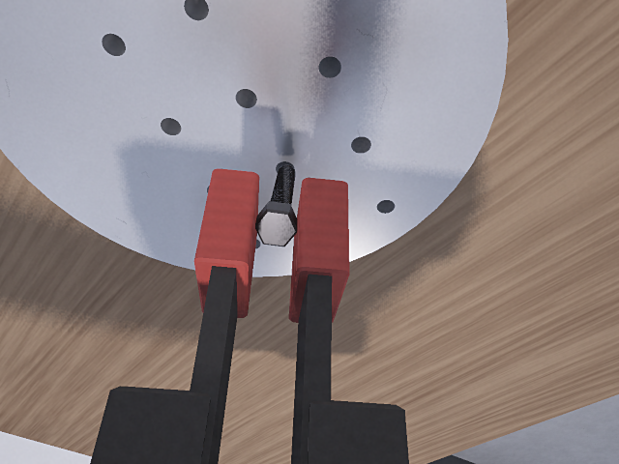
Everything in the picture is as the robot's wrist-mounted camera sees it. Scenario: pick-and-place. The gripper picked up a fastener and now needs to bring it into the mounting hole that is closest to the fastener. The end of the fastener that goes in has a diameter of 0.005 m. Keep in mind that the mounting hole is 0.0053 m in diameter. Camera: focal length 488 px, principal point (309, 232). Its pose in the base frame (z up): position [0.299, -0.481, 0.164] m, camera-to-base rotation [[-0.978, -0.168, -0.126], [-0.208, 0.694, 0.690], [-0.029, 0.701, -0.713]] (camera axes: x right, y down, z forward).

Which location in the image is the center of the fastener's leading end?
(286, 173)
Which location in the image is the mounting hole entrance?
(285, 169)
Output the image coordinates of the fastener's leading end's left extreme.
(277, 172)
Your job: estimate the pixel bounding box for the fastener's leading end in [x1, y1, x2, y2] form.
[277, 164, 295, 181]
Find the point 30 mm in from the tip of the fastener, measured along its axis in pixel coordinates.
(278, 213)
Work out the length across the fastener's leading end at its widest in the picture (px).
18 px
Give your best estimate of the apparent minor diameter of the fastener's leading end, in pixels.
17 px
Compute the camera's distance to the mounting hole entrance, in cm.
13.6 cm
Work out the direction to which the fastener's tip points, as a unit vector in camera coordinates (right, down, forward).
[0.01, -0.40, 0.92]
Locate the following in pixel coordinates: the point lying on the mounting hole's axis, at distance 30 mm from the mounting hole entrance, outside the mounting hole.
(276, 247)
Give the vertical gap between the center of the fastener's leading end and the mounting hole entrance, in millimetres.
3 mm
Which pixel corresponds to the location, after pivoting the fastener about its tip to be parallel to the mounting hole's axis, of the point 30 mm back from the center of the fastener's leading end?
(278, 254)
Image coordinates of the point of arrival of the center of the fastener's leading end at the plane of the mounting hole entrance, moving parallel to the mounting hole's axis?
(287, 166)
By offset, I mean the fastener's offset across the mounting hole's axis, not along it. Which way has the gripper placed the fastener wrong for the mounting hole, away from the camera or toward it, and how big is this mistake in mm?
Toward the camera, 1 mm.
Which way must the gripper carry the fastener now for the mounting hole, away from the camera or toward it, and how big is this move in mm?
Away from the camera, 1 mm.
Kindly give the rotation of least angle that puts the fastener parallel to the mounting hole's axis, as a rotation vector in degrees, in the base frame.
[-21, -4, 0]
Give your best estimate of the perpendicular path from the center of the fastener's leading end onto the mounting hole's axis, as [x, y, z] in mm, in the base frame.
[0.4, 0.9, 0.0]
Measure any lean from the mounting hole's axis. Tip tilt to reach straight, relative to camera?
21° toward the camera.
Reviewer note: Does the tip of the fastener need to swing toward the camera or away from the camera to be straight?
The tip needs to swing 21° toward the camera.
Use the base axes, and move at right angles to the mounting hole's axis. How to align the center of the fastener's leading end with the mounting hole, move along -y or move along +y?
+y
